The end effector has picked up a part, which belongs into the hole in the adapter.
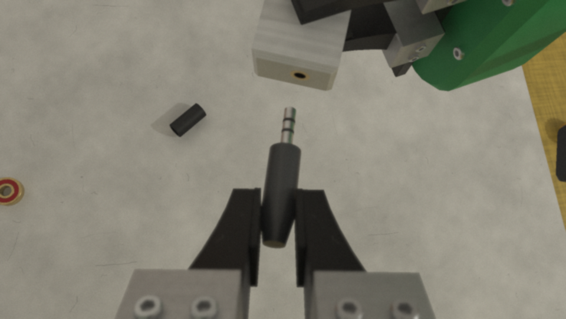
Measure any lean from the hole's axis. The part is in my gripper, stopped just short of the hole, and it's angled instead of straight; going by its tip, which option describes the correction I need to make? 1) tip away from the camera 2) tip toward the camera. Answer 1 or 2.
2

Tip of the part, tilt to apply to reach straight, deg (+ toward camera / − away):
16°

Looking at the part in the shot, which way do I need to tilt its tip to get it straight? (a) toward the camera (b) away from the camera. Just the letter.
a

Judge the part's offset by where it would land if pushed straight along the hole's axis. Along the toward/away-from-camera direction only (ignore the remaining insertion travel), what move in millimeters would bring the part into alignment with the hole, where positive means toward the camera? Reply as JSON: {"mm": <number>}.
{"mm": -8}

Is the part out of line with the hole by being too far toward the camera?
Yes

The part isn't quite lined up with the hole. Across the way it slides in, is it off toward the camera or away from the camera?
toward

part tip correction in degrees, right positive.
5

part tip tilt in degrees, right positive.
-5

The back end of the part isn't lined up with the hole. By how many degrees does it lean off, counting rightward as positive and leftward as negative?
+5°
